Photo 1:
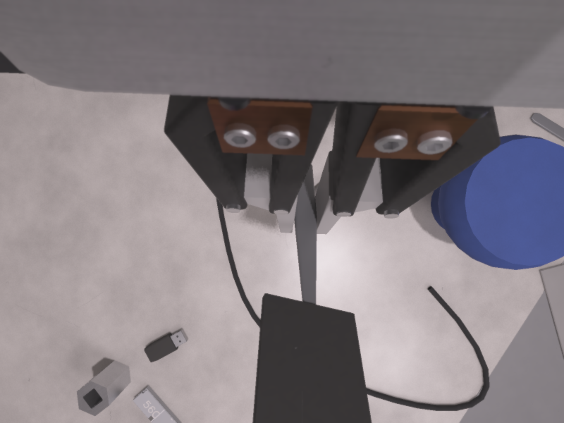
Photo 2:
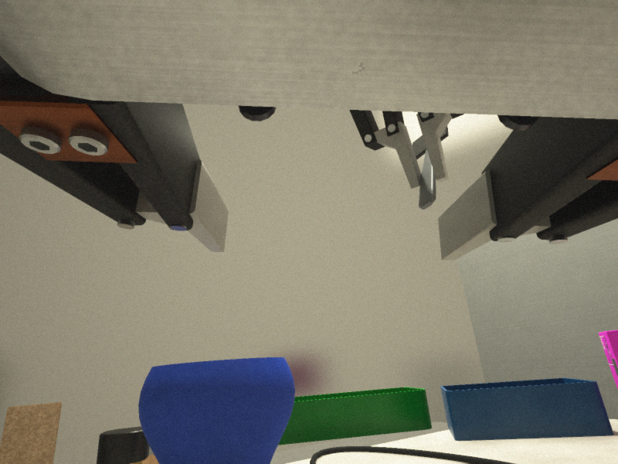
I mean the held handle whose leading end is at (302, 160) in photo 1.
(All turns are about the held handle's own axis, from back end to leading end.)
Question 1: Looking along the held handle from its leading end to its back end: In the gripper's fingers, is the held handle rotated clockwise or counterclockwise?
Counterclockwise
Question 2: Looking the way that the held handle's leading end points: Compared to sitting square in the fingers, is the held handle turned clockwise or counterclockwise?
Clockwise
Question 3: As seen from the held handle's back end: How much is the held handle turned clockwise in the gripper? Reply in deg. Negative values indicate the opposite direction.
+18
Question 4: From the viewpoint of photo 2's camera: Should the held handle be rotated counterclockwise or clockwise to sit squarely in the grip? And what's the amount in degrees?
18 deg clockwise
